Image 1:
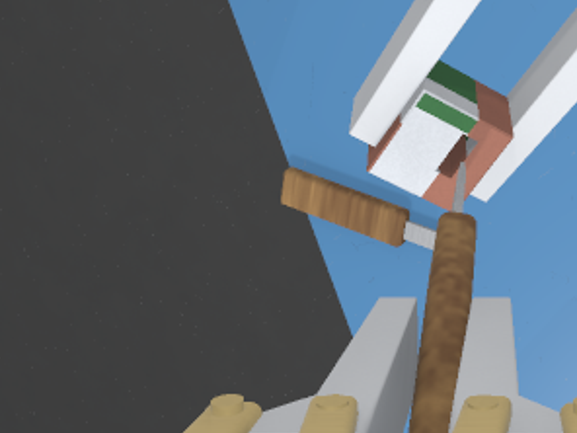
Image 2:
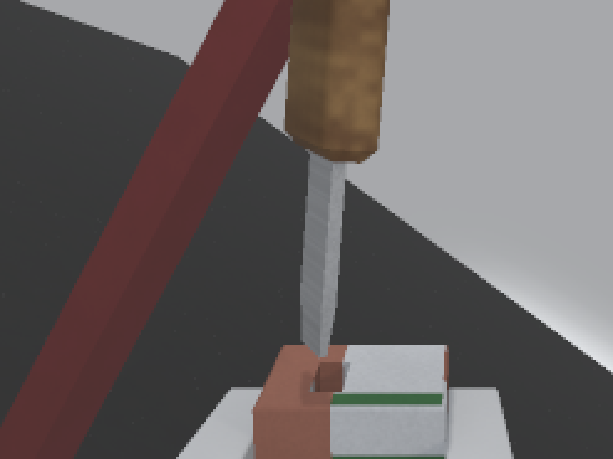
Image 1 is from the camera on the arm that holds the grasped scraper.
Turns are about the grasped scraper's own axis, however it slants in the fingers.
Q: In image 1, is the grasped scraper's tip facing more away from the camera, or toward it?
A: Away

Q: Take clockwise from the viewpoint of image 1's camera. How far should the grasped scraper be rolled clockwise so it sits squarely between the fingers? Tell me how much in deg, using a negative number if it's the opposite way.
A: -10

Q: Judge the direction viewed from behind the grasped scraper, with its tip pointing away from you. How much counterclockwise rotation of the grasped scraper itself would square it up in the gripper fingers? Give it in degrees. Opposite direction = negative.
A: 10
